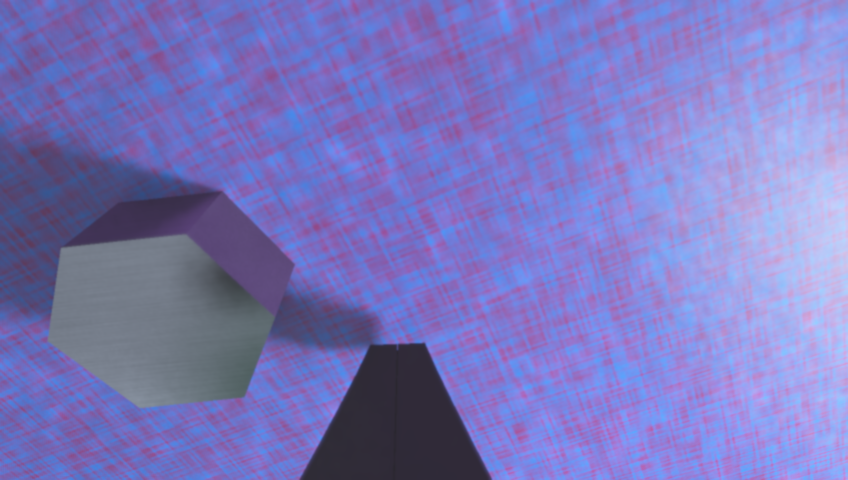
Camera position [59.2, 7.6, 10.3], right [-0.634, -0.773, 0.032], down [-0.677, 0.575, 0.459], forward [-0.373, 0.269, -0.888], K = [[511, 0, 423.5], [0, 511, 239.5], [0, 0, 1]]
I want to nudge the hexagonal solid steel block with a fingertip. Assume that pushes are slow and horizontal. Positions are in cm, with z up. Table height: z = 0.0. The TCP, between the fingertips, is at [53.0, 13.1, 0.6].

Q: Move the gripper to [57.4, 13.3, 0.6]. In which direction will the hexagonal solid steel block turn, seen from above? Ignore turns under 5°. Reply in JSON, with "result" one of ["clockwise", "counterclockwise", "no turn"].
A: {"result": "counterclockwise"}
